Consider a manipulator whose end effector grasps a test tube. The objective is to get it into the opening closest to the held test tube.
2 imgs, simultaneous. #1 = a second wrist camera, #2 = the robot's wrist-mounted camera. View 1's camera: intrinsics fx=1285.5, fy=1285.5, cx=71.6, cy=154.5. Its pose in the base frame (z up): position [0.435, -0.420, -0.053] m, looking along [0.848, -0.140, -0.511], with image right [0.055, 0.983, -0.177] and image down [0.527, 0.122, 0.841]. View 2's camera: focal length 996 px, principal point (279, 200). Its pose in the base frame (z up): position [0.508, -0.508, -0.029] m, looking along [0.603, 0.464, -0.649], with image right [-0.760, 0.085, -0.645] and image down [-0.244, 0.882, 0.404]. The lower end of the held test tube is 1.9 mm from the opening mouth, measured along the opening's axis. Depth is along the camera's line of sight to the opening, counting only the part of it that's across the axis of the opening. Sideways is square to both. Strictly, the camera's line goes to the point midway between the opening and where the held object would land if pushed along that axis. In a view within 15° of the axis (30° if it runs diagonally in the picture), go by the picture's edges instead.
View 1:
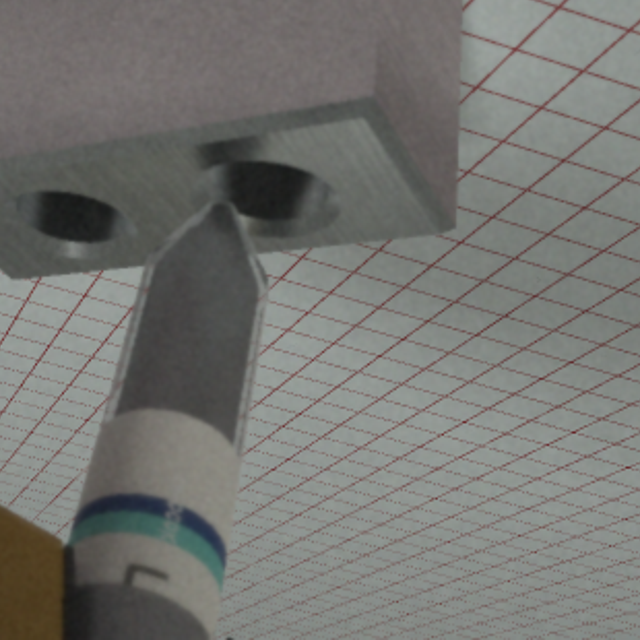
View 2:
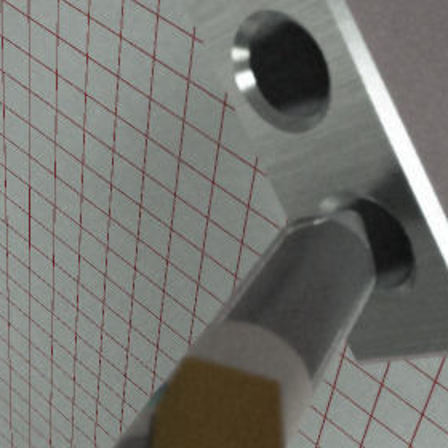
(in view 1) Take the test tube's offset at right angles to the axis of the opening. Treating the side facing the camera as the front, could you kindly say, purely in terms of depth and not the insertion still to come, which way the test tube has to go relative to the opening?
Toward the front
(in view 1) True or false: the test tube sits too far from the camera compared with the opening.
True
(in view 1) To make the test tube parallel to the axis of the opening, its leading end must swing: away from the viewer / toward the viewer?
Toward
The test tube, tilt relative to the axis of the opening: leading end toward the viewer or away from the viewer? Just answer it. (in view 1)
Away
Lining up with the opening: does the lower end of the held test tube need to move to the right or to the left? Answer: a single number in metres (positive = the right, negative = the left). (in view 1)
0.0061
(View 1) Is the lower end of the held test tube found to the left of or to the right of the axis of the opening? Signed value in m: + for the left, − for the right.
0.0061
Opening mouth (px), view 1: (264, 201)
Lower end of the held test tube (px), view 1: (221, 210)
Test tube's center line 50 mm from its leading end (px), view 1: (163, 478)
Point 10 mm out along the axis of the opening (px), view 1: (257, 260)
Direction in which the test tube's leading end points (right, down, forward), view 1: [0.23, -0.60, 0.77]
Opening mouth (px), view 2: (363, 249)
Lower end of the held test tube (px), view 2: (350, 221)
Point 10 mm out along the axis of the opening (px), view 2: (328, 274)
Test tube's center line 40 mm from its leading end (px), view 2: (268, 348)
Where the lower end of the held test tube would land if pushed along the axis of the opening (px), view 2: (357, 217)
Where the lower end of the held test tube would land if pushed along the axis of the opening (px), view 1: (222, 199)
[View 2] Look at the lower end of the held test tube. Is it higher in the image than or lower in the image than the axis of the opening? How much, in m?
Higher, 0.0051 m
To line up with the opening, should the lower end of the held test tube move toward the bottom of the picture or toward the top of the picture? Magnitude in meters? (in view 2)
Down, 0.0051 m
